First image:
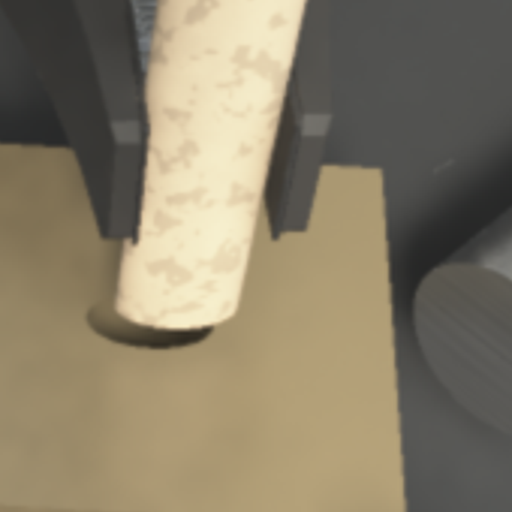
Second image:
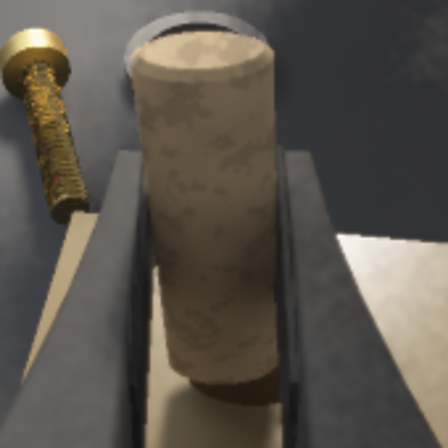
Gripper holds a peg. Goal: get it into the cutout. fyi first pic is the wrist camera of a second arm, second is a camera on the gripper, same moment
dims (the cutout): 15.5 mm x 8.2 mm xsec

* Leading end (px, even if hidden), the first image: (175, 310)
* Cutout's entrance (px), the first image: (150, 321)
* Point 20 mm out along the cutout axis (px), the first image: (166, 210)
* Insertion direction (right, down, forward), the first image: [-0.04, 0.53, 0.85]
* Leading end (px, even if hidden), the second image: (224, 362)
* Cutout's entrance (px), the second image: (245, 378)
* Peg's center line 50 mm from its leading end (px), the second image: (204, 92)
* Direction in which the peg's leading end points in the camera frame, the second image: [0.06, 0.77, 0.64]
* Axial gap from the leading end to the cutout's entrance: 3 mm
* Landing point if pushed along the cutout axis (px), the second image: (224, 375)
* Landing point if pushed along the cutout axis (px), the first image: (173, 323)
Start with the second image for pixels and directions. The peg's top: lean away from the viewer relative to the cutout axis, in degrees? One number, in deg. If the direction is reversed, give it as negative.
-5
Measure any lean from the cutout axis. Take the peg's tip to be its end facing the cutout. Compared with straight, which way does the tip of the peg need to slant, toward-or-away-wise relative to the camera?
Toward the camera
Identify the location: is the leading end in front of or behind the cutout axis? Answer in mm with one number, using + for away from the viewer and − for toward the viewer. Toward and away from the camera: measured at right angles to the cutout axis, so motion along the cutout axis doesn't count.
1
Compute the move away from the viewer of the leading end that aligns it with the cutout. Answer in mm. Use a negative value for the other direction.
-1
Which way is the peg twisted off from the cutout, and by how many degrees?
Counterclockwise, 7°
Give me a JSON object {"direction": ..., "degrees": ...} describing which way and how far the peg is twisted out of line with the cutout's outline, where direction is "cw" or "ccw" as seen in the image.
{"direction": "ccw", "degrees": 7}
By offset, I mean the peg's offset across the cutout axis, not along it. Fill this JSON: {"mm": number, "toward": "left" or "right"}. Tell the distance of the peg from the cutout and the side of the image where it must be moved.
{"mm": 3, "toward": "right"}
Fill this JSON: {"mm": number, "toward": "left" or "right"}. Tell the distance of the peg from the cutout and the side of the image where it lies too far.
{"mm": 3, "toward": "left"}
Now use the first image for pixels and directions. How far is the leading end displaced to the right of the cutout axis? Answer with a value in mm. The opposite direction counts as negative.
3
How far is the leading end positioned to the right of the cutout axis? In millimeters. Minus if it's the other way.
3
